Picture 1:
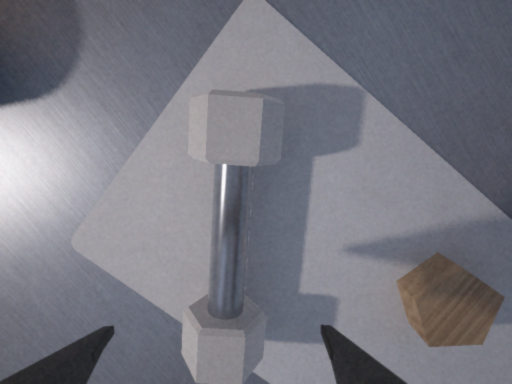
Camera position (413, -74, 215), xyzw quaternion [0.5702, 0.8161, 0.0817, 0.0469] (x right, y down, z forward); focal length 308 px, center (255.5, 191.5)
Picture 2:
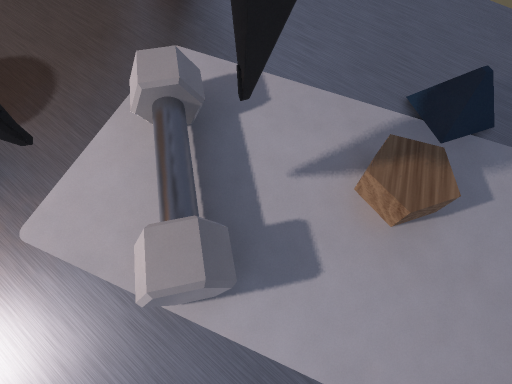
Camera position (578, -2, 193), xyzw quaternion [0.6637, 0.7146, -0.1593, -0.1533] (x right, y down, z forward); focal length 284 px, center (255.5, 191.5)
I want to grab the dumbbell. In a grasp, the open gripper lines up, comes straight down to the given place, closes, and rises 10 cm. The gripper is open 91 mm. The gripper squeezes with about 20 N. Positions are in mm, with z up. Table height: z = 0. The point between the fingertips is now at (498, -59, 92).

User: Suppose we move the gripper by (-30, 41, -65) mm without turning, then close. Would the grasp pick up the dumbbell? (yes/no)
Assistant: no

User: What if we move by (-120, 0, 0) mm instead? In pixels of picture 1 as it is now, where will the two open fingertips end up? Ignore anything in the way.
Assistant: (200, 58) and (440, 60)

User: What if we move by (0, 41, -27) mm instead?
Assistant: (210, 320) and (378, 319)

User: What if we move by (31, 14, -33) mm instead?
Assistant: (149, 347) and (310, 346)

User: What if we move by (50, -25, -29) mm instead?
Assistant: (67, 360) and (232, 359)
